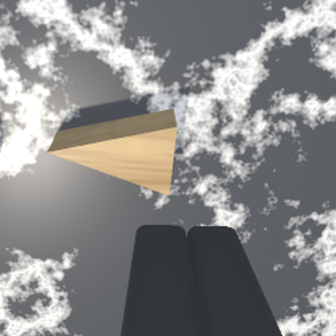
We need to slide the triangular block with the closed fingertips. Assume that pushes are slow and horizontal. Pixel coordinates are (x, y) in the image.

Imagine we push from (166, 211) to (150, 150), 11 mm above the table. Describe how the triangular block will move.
It slides, and turns counterclockwise by about 35° (seen from above).
